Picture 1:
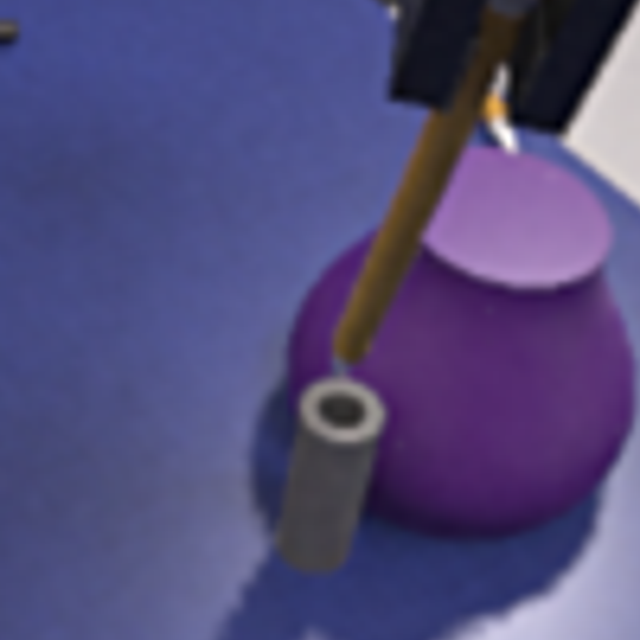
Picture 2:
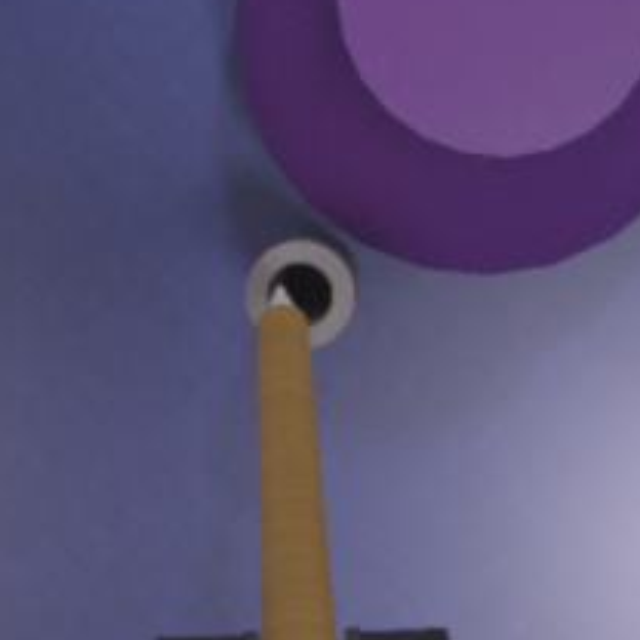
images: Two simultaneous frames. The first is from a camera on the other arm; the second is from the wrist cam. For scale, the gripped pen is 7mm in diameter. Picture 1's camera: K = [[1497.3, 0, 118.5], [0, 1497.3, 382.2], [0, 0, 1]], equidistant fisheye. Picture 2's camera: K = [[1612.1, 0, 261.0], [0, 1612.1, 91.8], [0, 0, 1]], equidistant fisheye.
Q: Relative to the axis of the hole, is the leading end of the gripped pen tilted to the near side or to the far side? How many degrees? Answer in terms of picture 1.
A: Far side, 18.2°

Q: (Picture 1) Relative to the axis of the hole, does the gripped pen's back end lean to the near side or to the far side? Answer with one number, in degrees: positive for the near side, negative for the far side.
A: 18.2

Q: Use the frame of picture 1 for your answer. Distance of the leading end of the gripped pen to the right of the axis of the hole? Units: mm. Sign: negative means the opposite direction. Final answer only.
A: -2.5

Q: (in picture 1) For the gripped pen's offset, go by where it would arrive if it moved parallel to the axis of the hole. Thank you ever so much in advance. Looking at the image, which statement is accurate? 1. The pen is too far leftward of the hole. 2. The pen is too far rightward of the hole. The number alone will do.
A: 1

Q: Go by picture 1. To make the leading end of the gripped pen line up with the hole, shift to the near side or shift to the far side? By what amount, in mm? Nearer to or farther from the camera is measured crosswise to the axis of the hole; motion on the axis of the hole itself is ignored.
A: Near side, 1.2 mm

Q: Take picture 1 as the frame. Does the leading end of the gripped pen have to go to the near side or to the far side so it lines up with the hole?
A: Near side

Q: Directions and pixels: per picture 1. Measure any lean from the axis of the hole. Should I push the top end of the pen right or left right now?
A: Left

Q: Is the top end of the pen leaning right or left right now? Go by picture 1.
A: Right
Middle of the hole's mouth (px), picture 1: [342, 410]
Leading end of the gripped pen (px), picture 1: [335, 378]
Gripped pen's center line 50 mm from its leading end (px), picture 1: [394, 249]
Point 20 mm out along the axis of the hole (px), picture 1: [357, 336]
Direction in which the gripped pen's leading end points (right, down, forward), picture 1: [-0.06, 0.41, 0.91]
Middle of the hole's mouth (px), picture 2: [299, 295]
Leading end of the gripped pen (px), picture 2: [279, 288]
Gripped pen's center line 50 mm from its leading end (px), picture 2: [288, 454]
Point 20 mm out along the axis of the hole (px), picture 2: [291, 305]
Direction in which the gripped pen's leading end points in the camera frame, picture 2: [-0.01, -0.26, 0.96]
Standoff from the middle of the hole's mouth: 6.9 mm
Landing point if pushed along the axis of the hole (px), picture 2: [283, 285]
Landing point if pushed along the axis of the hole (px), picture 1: [330, 403]

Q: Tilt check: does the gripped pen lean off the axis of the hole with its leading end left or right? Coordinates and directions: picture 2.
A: Left
